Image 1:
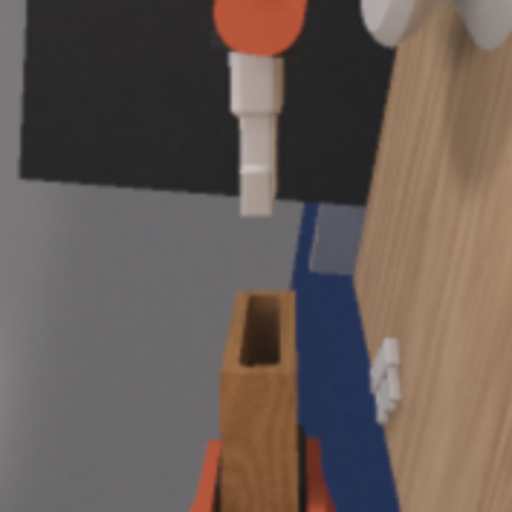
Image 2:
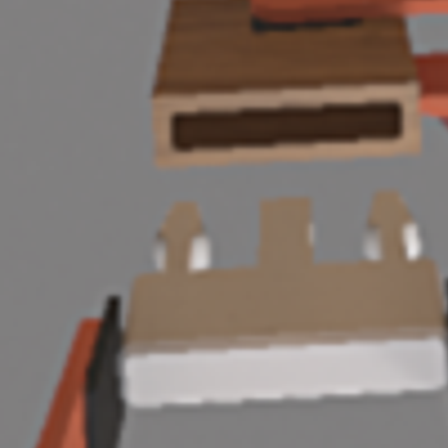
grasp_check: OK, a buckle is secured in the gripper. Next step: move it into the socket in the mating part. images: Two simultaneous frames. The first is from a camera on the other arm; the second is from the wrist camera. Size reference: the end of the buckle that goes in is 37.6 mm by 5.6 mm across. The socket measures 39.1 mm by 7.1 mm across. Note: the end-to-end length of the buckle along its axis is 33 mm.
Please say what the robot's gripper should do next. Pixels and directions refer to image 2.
It's lined up and straight, so push it straight in.
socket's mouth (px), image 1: [262, 326]
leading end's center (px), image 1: [260, 196]
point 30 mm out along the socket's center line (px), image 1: [260, 169]
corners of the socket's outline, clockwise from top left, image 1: [248, 295], [281, 294], [279, 366], [237, 366]
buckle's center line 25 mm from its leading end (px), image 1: [259, 67]
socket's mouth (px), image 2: [286, 126]
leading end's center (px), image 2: [286, 213]
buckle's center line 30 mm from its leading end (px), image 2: [286, 353]
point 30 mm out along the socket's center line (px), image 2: [286, 235]
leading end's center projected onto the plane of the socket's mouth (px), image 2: [286, 126]
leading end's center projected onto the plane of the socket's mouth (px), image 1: [262, 326]
